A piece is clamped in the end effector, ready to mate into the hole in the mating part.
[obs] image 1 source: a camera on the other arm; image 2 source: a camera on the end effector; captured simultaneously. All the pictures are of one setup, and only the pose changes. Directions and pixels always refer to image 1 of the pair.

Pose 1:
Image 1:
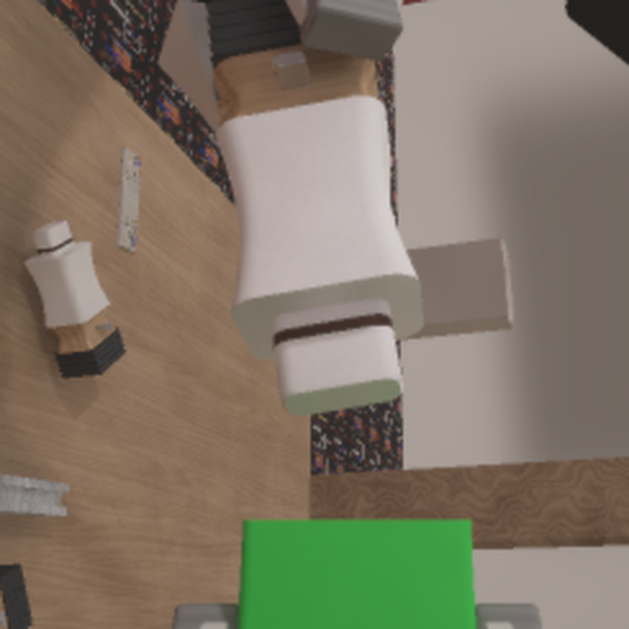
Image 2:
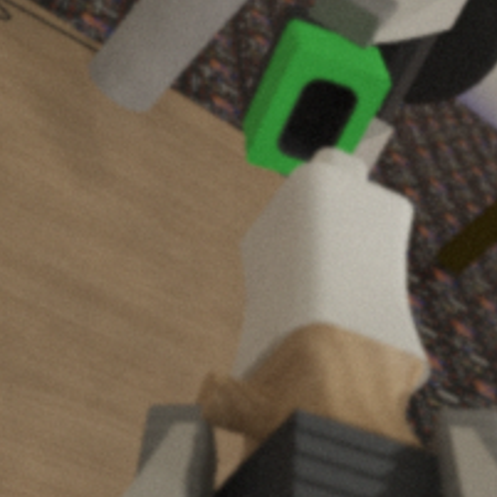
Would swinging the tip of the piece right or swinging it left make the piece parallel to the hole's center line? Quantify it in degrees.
left, 8°
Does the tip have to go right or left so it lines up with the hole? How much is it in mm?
right, 2.2 mm
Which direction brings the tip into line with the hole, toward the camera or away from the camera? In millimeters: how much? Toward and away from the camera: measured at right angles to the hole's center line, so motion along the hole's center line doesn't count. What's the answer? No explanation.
0.0 mm
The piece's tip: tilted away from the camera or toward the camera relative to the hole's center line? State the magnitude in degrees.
toward, 5°
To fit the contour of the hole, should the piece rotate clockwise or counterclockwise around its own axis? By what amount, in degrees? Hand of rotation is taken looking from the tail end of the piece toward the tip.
counterclockwise, 5°
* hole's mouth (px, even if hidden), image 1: [356, 529]
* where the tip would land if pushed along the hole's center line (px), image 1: [342, 529]
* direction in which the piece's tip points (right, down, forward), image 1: [0.14, 0.88, -0.46]

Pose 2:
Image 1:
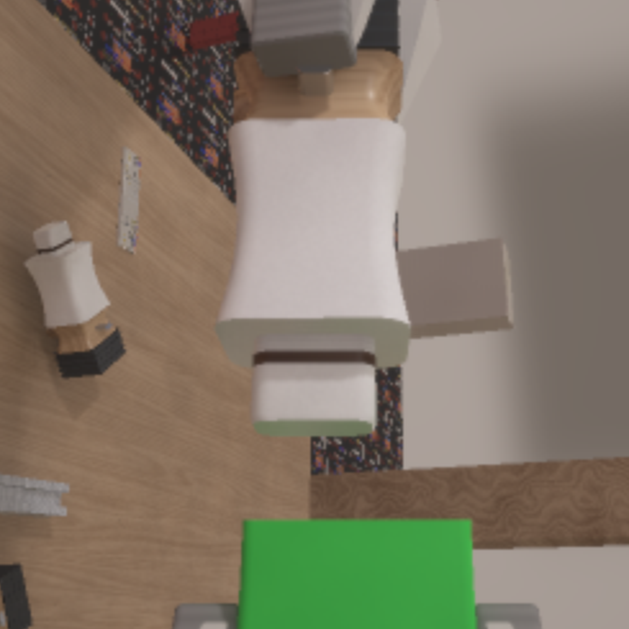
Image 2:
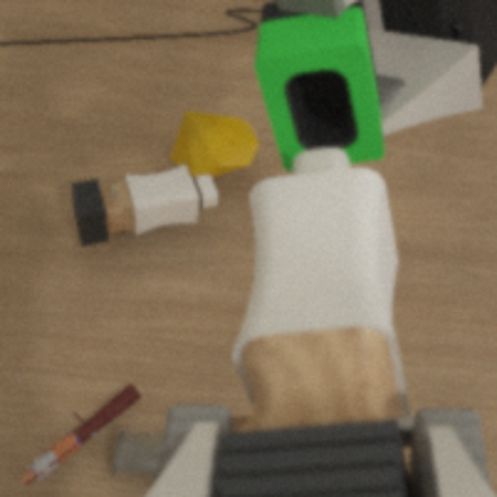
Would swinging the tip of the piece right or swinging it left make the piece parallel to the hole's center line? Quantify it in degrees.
0°
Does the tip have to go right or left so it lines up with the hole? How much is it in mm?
right, 6.6 mm
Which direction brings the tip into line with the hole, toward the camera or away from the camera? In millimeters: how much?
toward, 0.4 mm
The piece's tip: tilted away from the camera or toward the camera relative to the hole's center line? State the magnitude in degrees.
0°
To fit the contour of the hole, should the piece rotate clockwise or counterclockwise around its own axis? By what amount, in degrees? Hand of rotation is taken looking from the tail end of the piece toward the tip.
counterclockwise, 1°
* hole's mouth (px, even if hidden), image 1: [356, 529]
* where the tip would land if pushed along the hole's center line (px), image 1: [311, 529]
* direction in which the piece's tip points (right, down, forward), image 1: [0.00, 0.92, -0.38]

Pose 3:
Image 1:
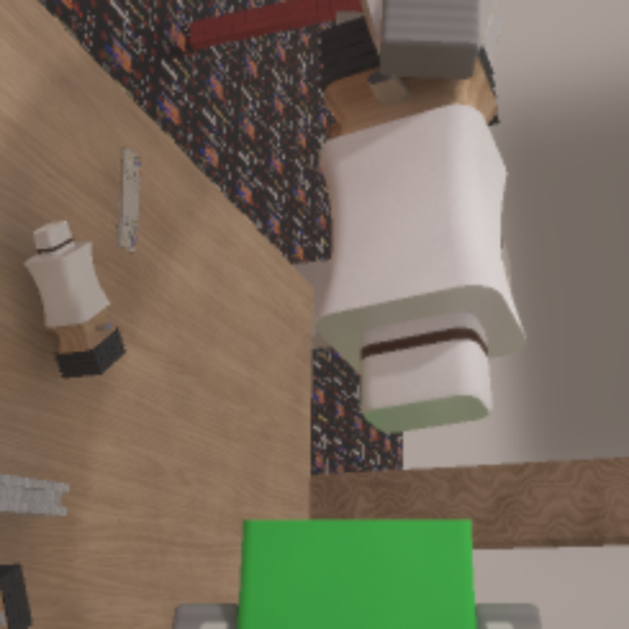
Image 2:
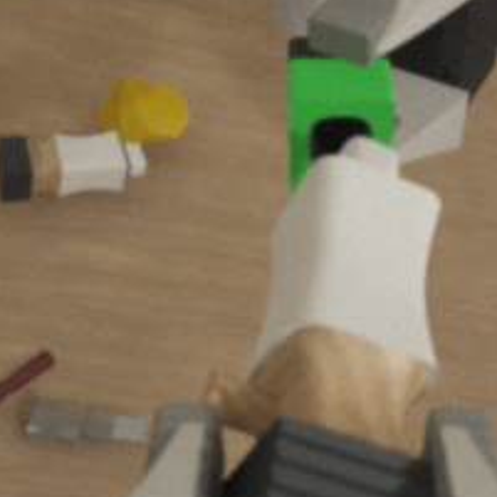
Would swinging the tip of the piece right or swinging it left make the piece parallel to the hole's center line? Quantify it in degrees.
left, 1°
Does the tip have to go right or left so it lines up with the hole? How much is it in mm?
left, 10.7 mm
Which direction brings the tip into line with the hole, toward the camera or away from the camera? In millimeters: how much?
away, 2.3 mm
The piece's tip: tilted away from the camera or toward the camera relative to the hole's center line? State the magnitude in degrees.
toward, 8°
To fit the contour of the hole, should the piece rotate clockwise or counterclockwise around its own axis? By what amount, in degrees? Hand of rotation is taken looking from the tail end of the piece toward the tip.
counterclockwise, 23°
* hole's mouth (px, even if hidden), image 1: [356, 529]
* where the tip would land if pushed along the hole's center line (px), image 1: [430, 527]
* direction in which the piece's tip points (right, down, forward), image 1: [0.00, 0.86, -0.51]

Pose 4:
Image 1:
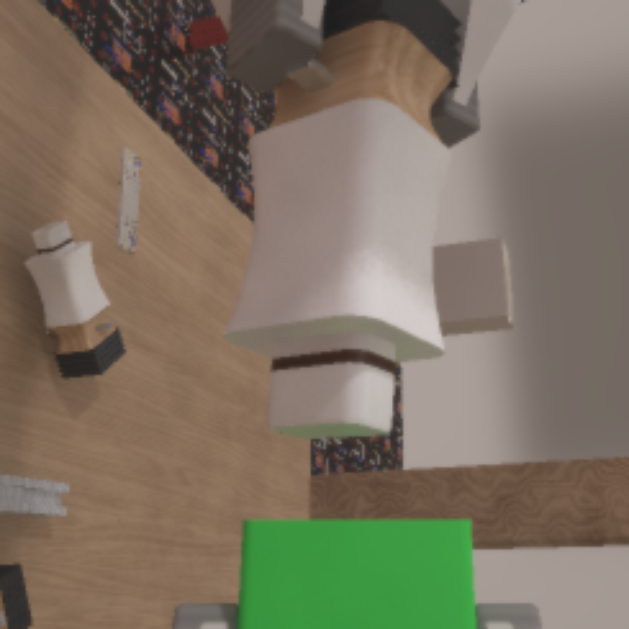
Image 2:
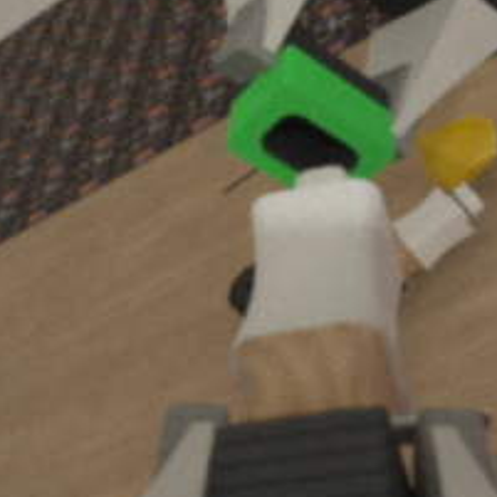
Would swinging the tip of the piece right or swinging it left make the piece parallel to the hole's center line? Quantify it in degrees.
right, 4°
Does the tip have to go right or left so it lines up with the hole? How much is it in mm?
right, 4.5 mm
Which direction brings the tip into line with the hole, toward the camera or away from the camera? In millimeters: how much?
away, 1.2 mm
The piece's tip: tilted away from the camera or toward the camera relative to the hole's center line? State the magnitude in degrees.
away, 4°
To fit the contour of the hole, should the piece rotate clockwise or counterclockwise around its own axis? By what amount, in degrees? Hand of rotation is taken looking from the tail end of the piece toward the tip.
counterclockwise, 36°
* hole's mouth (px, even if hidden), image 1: [356, 529]
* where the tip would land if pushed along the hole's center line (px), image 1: [325, 528]
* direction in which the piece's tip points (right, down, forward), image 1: [-0.07, 0.94, -0.32]
